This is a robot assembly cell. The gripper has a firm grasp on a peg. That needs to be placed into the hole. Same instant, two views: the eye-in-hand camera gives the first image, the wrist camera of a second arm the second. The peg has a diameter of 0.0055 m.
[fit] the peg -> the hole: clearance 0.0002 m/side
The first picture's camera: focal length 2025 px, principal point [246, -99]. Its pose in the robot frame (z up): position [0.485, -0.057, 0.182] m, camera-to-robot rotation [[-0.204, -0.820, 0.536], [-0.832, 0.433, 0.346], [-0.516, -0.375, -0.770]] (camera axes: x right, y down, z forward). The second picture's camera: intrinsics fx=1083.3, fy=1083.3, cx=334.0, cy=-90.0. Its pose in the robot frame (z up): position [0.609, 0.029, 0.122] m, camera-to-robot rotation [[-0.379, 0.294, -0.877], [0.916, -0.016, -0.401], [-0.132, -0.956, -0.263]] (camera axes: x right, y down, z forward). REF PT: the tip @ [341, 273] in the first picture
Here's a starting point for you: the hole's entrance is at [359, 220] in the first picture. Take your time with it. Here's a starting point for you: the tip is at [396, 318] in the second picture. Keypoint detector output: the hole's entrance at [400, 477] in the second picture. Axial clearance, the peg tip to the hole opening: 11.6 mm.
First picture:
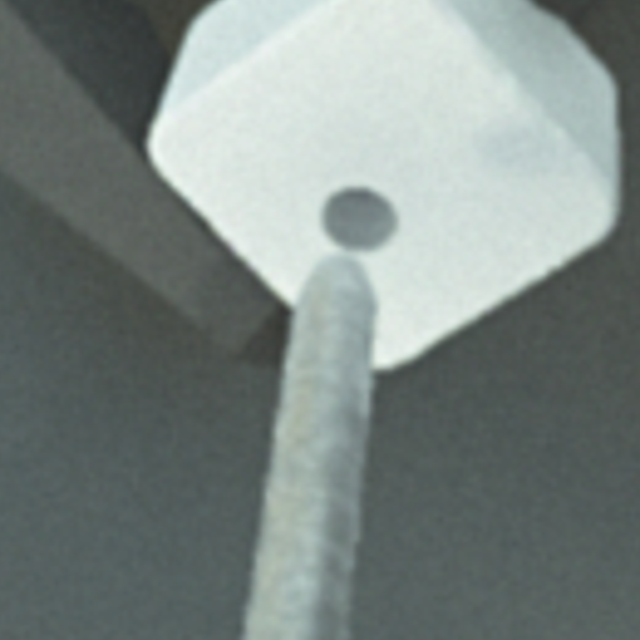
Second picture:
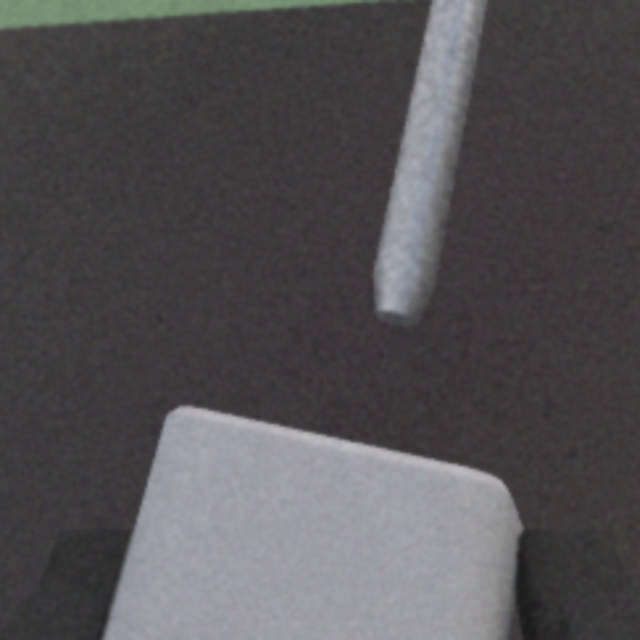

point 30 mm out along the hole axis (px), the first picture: [306, 498]
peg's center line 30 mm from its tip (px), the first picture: [298, 615]
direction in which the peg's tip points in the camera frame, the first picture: [0.12, -0.46, 0.88]
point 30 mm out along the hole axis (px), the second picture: [458, 133]
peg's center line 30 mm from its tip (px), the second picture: [455, 21]
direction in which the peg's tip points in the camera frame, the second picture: [-0.23, 0.78, -0.58]
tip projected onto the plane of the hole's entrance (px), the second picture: [368, 466]
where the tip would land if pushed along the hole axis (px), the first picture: [359, 181]
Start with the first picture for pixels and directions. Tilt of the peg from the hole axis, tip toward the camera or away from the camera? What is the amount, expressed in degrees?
toward, 2 deg
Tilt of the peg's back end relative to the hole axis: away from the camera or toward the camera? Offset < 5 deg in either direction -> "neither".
neither
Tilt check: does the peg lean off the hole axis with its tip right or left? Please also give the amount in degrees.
left, 2 deg
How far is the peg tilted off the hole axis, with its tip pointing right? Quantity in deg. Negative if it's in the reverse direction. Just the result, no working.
-2
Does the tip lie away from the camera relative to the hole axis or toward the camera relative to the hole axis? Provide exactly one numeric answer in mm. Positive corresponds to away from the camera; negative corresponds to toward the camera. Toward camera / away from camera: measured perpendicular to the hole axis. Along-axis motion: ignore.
-3.3
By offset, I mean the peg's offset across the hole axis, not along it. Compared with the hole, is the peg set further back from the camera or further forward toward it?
Further forward
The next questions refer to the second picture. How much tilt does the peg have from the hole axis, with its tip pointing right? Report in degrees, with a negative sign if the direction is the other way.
-1
